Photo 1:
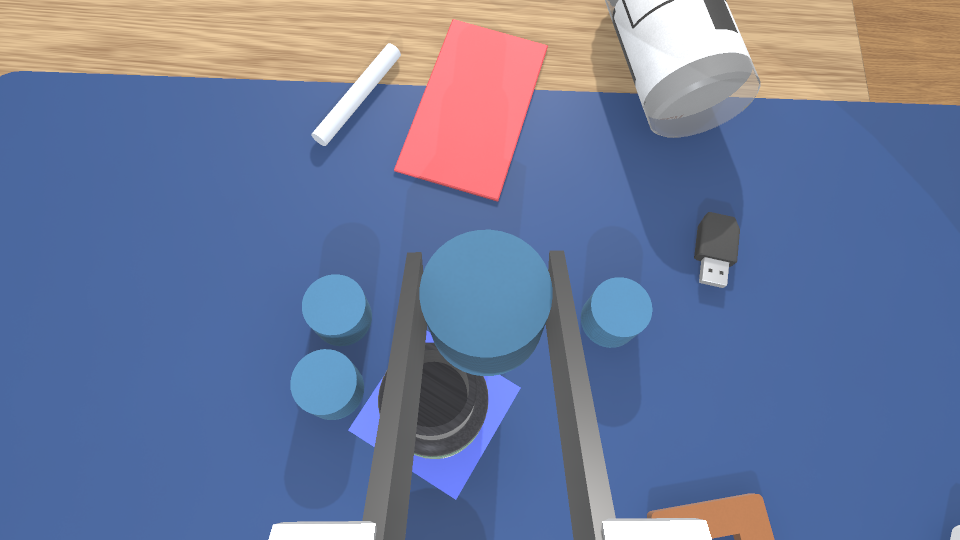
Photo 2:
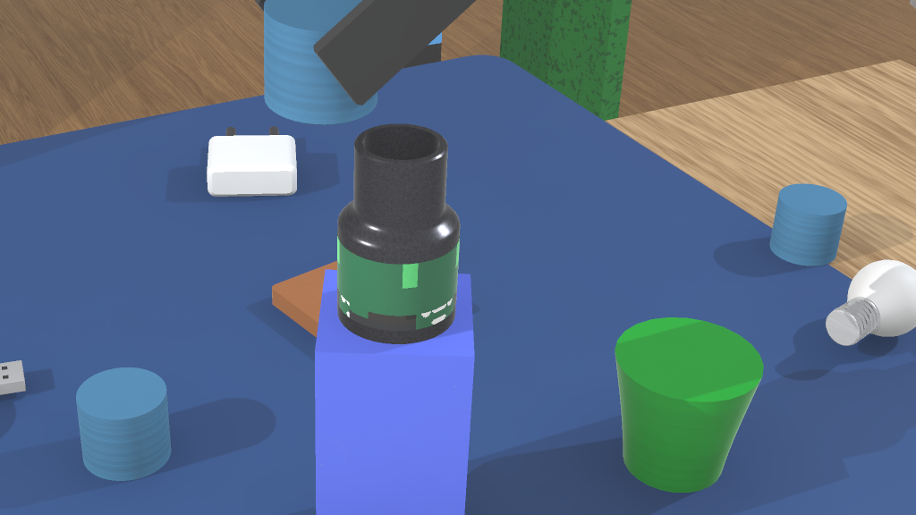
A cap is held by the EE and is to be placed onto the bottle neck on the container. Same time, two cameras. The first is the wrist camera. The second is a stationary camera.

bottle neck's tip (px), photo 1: [430, 387]
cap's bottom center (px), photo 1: [486, 319]
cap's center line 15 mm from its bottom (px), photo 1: [486, 302]
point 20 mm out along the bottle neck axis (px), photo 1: [427, 374]
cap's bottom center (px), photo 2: [321, 99]
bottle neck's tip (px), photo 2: [401, 142]
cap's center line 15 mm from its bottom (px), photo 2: [322, 41]
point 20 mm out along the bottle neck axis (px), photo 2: [403, 65]
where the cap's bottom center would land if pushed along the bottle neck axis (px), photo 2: [321, 133]
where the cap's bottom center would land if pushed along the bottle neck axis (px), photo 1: [484, 328]
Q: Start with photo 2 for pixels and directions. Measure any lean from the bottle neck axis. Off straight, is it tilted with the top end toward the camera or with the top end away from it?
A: Top toward
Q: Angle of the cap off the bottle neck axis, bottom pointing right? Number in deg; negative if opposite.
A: -1
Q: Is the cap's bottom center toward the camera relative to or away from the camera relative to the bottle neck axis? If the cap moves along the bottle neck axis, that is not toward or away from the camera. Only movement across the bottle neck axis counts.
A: away
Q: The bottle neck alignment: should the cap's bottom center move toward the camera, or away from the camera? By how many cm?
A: toward, 0.42 cm
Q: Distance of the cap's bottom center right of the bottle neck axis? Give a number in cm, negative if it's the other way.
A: -1.93
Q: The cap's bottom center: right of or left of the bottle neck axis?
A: left
